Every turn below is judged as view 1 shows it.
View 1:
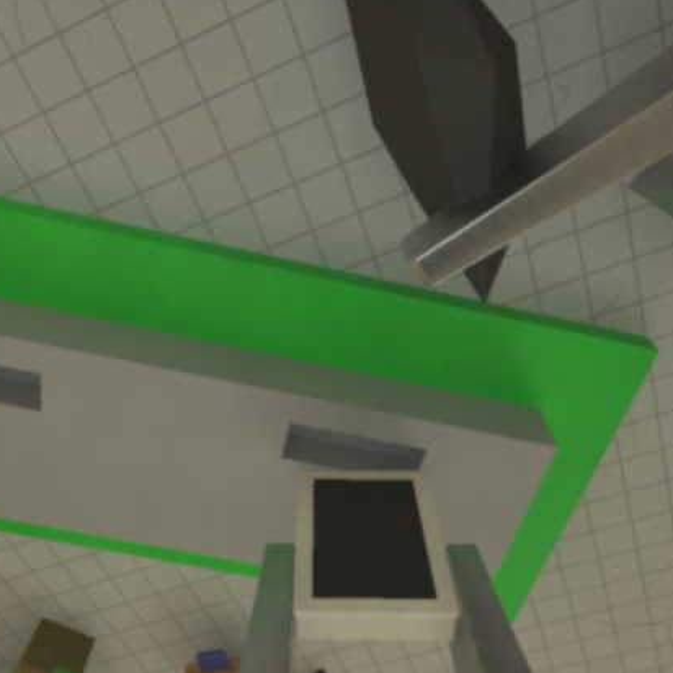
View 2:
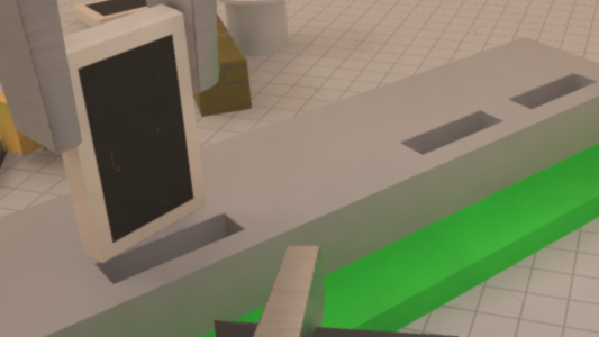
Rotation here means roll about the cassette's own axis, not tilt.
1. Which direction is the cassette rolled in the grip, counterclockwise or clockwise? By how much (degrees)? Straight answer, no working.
0.0 deg
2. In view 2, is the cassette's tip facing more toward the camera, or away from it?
away
